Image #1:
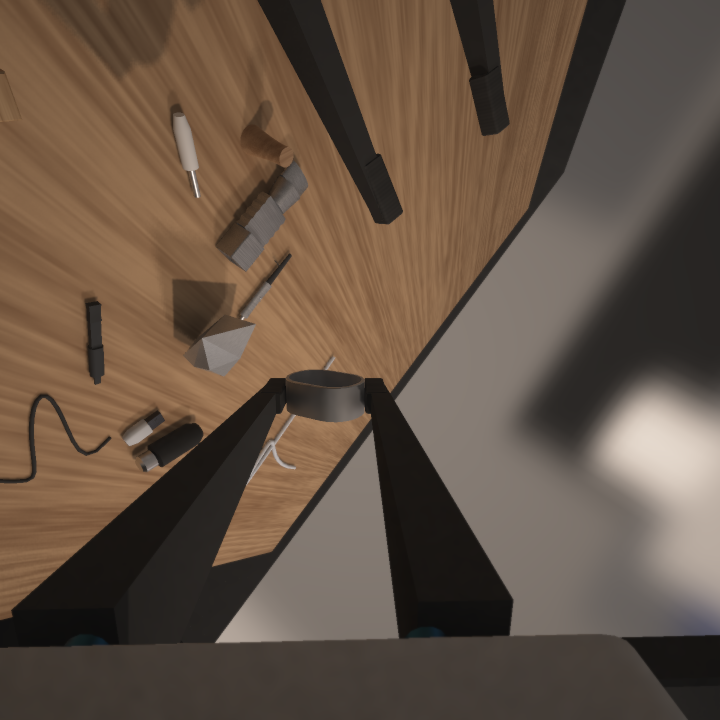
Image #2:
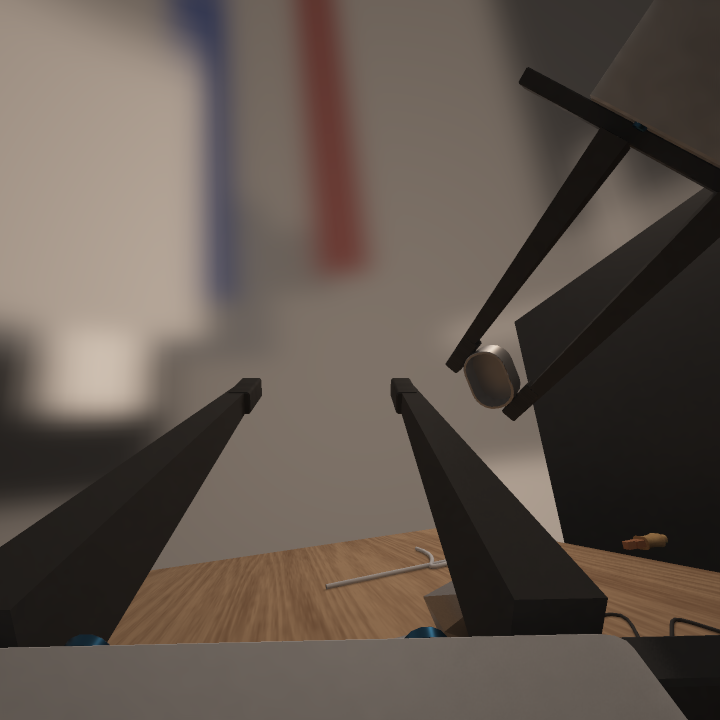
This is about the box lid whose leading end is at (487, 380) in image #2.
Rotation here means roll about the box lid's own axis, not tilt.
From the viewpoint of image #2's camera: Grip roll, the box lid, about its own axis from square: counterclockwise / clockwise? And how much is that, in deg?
Clockwise, 32°

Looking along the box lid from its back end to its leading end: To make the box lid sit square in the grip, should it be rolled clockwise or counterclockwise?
Clockwise

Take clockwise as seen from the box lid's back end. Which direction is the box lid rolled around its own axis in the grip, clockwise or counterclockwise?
Counterclockwise

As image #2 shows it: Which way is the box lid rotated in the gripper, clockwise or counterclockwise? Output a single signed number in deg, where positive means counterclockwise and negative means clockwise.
-32
